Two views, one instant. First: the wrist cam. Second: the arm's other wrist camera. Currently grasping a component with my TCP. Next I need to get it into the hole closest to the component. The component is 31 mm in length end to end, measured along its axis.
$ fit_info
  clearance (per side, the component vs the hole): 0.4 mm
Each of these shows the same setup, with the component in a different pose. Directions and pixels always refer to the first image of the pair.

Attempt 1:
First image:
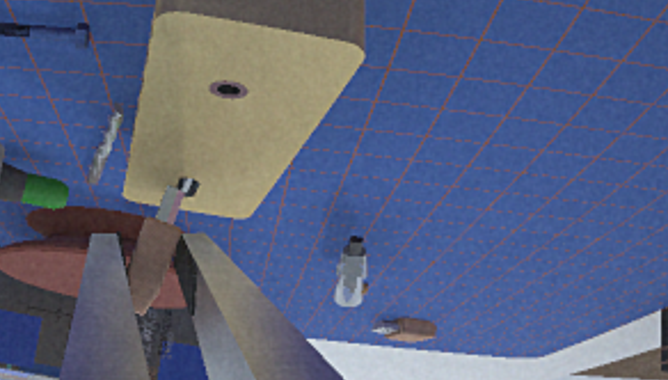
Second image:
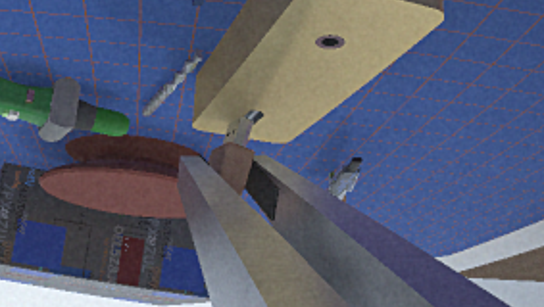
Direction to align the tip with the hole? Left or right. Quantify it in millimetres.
Right, 3 mm
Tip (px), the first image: (174, 192)

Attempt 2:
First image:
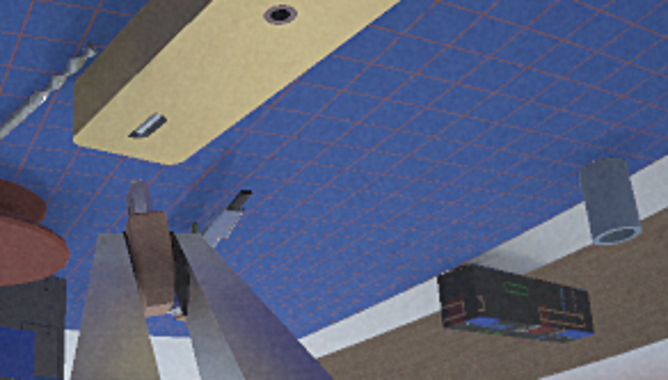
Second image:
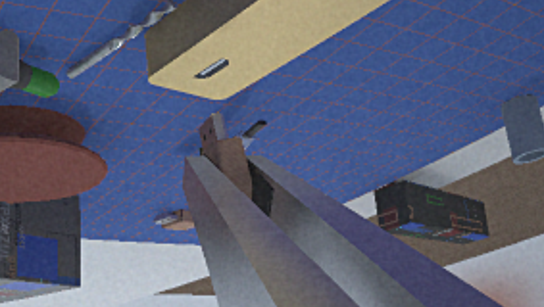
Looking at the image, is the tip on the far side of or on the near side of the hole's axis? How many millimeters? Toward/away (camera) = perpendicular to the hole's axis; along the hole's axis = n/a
Near side, 3 mm
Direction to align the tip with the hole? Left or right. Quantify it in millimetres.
Right, 3 mm
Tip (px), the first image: (137, 189)
